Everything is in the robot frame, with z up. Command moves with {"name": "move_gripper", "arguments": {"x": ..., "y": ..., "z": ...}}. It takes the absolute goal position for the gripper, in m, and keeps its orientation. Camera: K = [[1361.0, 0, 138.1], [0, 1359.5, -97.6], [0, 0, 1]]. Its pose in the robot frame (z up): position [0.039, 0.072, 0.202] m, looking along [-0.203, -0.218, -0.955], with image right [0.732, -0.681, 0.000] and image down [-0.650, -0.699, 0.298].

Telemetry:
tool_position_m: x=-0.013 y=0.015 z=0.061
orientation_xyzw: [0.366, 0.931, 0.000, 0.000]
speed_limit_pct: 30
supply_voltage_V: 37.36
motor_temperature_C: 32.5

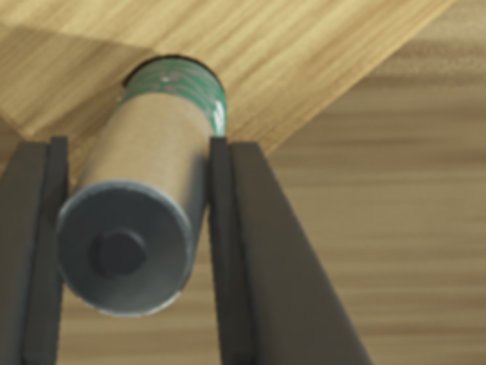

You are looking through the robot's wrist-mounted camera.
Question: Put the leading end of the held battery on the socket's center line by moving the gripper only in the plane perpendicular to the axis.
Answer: {"name": "move_gripper", "arguments": {"x": -0.014, "y": 0.014, "z": 0.061}}
